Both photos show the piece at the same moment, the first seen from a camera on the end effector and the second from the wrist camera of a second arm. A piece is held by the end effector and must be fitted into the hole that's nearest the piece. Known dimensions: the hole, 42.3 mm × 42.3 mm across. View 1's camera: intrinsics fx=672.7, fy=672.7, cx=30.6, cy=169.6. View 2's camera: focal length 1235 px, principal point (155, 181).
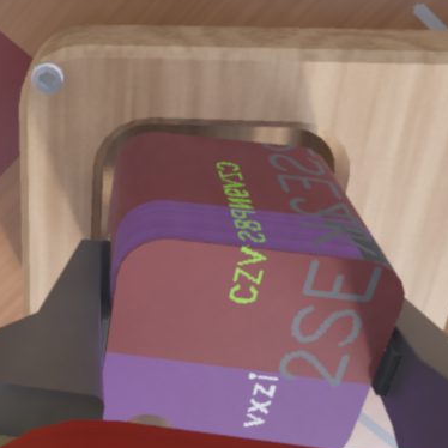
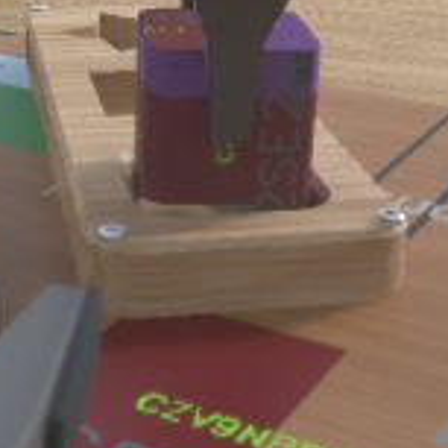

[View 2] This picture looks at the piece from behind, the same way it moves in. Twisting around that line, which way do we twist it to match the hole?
Counterclockwise.
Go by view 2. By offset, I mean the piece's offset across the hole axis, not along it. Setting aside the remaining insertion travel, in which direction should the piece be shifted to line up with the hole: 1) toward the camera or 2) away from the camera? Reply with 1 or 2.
2
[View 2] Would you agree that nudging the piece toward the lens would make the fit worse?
Yes
